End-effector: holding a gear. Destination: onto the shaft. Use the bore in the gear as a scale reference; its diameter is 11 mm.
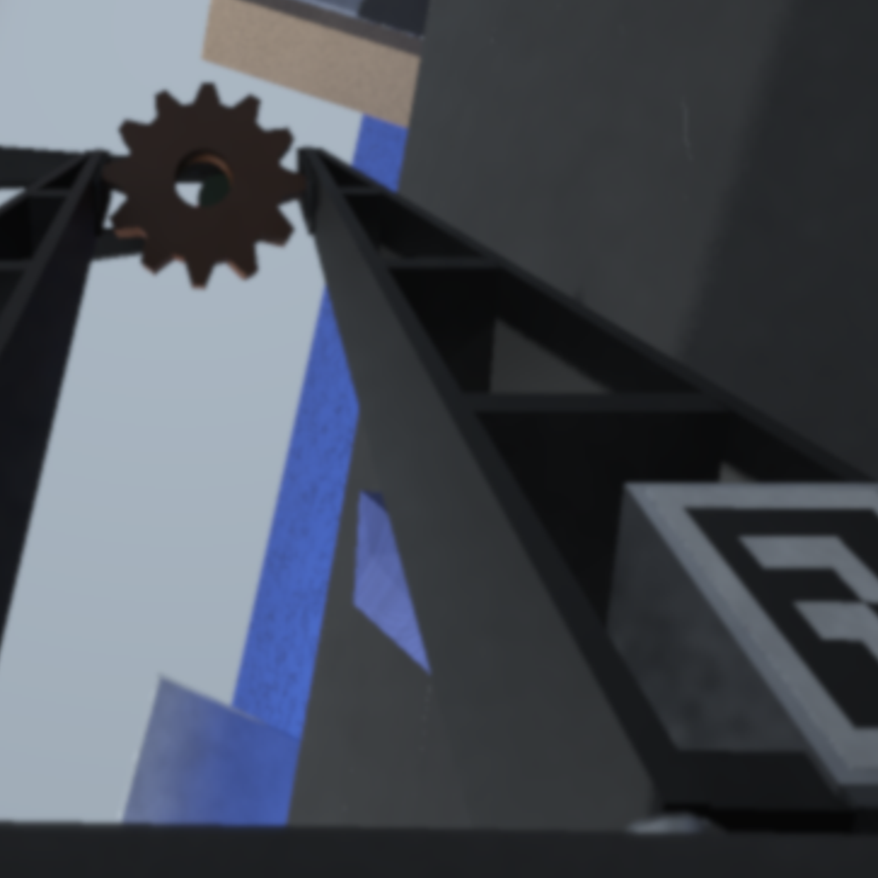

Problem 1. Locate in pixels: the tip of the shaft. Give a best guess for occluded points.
(221, 198)

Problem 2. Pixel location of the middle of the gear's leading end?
(203, 187)

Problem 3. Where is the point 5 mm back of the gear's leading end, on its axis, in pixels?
(203, 182)

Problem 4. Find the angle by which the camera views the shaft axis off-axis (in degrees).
4°

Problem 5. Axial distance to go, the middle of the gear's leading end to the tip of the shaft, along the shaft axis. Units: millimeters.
Hard to tell from nearly end-on: about 0 to 11 mm. A side view would help.

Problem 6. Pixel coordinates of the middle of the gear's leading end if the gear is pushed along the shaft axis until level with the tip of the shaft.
(203, 188)

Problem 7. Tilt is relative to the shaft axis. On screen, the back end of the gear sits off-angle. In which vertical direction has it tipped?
Up

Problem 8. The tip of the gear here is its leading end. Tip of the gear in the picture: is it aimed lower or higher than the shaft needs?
lower

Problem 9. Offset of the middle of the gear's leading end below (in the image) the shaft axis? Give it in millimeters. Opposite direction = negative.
-2.0

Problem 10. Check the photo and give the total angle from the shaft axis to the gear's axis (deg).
8°

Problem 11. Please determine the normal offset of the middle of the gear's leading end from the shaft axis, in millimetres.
4.1 mm
